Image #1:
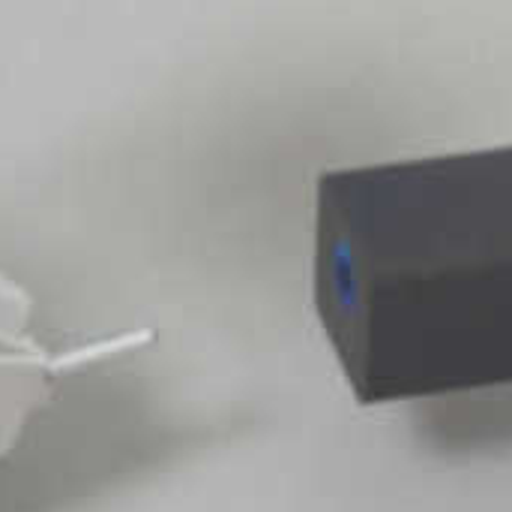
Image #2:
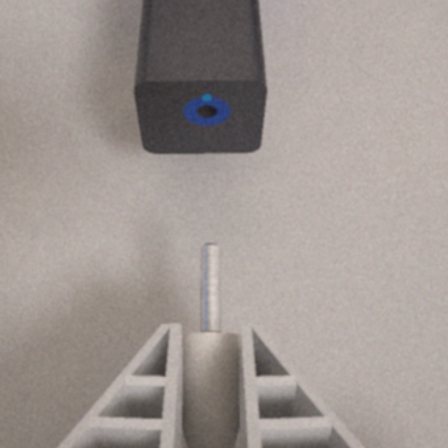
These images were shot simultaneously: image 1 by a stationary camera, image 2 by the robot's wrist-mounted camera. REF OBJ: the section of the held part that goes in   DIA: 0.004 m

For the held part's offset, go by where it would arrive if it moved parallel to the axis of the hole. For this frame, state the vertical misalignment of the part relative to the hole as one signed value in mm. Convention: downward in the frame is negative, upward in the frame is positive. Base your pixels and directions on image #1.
-4.2 mm

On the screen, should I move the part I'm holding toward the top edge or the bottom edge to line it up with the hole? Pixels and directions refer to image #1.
top

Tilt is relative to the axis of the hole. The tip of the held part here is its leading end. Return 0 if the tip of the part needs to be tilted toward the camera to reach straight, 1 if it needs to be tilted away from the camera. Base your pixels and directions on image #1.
1

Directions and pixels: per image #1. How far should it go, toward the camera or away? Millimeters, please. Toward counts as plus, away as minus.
+2.7 mm

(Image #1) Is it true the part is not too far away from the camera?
No

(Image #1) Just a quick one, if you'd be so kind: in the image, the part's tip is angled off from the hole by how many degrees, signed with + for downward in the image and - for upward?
-9°

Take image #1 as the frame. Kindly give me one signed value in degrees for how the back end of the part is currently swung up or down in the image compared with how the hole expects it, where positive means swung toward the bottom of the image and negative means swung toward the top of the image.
+9°
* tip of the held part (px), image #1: (156, 333)
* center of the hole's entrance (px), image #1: (344, 277)
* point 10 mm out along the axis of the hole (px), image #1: (280, 287)
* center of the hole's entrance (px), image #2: (206, 111)
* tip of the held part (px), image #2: (210, 244)
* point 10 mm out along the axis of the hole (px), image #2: (207, 149)
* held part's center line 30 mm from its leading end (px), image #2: (210, 396)
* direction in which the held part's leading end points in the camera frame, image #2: [0.00, -0.91, 0.41]
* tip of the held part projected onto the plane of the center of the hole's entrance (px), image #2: (209, 124)
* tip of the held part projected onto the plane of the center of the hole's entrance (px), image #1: (344, 305)

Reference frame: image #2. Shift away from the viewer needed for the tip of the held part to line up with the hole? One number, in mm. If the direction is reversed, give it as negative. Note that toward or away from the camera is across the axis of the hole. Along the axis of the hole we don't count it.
-4.9

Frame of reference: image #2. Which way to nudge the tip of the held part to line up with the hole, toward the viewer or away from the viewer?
toward
